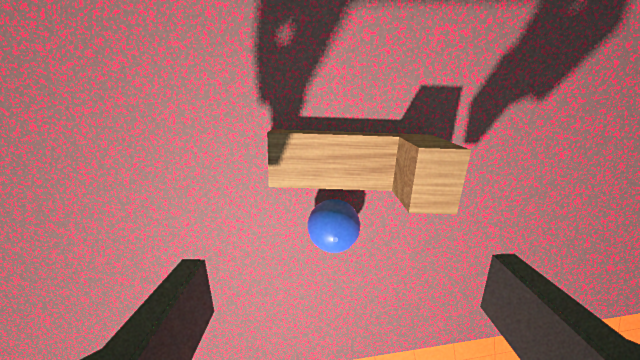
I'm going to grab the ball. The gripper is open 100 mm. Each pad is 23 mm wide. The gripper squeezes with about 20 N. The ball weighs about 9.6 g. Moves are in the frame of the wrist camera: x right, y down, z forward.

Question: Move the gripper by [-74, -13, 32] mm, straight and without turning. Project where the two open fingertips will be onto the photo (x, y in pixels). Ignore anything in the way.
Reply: [86, 232] and [291, 228]

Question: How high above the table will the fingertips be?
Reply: 41 mm

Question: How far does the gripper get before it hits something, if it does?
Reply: All the way

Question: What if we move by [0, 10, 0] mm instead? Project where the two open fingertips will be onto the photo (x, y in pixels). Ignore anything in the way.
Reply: [210, 313] and [485, 308]

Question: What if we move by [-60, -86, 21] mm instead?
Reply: [95, 73] and [320, 70]
